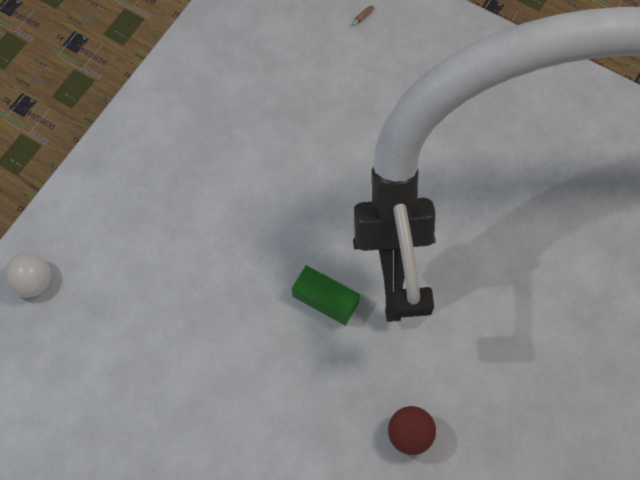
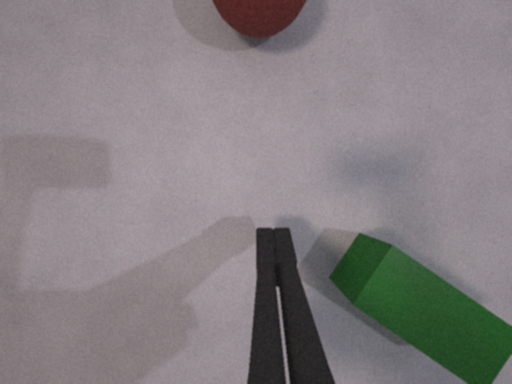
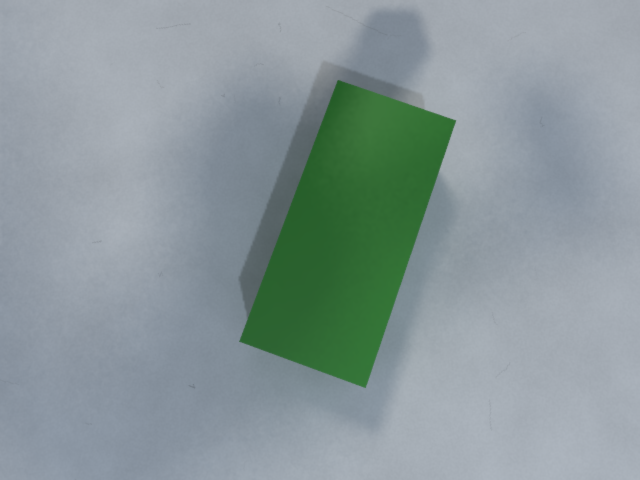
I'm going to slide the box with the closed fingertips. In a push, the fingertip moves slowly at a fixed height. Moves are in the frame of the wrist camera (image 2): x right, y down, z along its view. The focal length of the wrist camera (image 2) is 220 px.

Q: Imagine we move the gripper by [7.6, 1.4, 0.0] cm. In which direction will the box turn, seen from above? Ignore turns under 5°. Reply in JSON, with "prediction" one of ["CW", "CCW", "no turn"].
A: {"prediction": "CW"}

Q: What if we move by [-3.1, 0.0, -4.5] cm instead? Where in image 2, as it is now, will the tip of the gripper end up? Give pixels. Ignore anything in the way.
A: [187, 269]

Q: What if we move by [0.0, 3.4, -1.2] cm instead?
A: [274, 315]
